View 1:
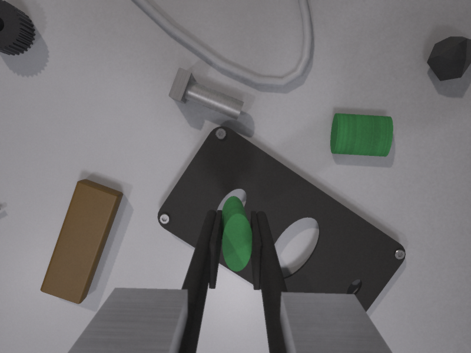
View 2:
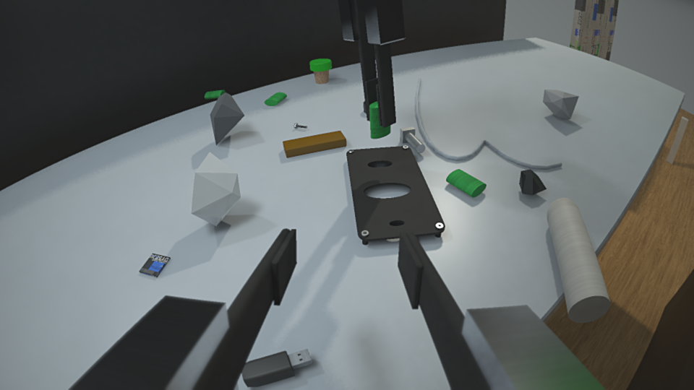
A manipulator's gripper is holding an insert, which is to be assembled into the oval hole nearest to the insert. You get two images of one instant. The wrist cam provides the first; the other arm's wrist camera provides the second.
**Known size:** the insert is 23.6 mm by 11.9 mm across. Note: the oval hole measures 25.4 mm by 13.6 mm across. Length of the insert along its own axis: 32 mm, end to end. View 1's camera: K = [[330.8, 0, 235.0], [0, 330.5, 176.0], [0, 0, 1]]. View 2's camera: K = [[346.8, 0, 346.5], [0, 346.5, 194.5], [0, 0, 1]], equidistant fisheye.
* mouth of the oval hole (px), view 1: [231, 207]
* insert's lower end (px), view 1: [233, 219]
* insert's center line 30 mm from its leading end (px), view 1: [237, 241]
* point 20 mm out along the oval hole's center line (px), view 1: [231, 215]
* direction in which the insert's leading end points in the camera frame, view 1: [-0.06, -0.15, 0.99]
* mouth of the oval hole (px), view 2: [379, 164]
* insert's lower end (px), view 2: [380, 134]
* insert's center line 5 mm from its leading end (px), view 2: [380, 129]
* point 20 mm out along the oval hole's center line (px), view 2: [379, 146]
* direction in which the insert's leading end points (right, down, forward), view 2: [0.07, 0.77, 0.63]
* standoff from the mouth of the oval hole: 33.1 mm
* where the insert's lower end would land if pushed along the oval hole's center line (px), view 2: [380, 163]
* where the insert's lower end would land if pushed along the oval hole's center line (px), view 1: [231, 206]

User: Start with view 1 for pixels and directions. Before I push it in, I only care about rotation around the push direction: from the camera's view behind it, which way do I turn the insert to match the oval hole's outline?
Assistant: Clockwise
